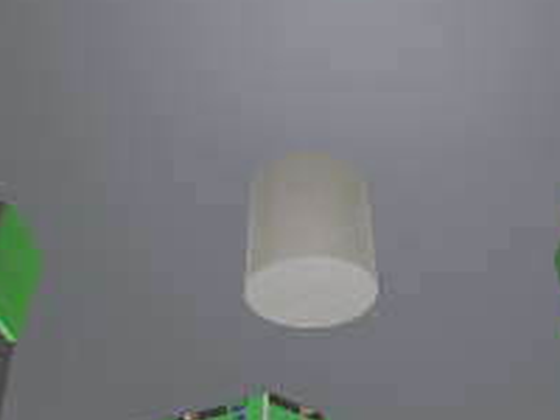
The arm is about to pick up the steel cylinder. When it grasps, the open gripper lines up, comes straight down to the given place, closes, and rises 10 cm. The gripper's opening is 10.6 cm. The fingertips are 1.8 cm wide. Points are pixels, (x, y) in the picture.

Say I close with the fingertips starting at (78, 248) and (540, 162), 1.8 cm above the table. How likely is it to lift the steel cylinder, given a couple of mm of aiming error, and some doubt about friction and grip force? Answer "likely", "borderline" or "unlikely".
borderline
